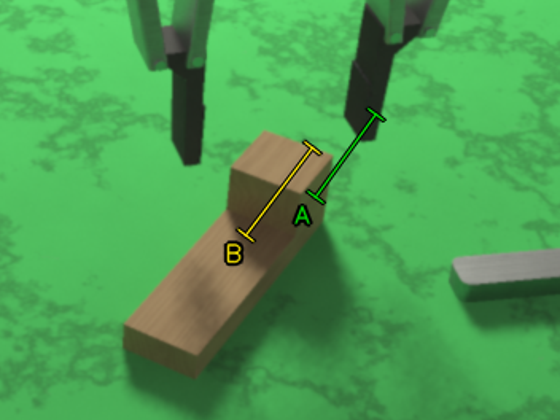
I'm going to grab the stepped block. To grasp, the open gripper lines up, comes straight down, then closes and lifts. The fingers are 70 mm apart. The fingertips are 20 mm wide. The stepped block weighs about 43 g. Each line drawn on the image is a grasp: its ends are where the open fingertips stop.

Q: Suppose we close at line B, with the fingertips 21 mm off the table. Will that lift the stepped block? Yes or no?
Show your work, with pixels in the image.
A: Open fingertips: (245, 235) and (312, 147)
Way in: clear.
The fingers overlap it by 14 mm from their tips.
Width at the pads: 31 mm
Once gripped, the pads press on it head-on.
Weight: about 43 g
Center of mass: (245, 240), 29 mm horizontally from the middle of where it's gripped
The pads can hold that.
Answer: Yes
